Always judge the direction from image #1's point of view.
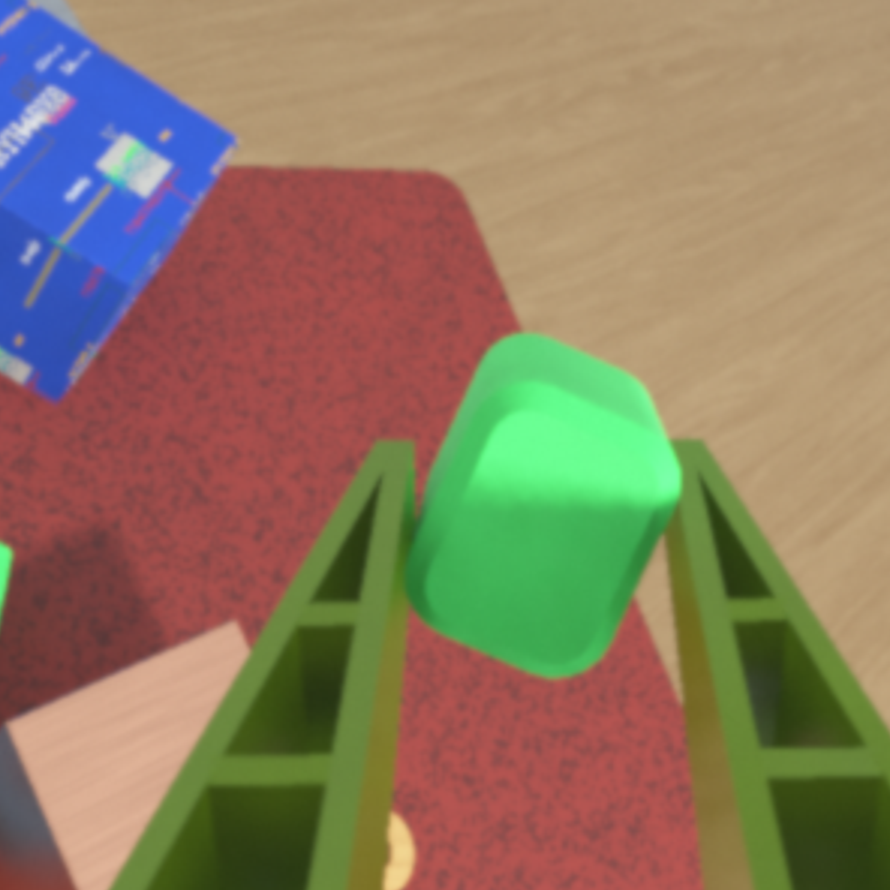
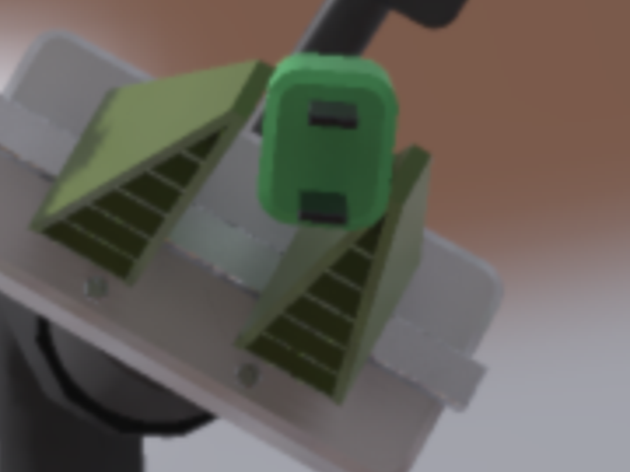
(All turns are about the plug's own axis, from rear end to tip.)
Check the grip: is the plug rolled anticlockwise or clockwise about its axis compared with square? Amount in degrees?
clockwise, 25°

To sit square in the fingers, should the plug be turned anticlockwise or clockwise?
anticlockwise

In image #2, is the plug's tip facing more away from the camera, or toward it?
toward

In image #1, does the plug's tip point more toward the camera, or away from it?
away
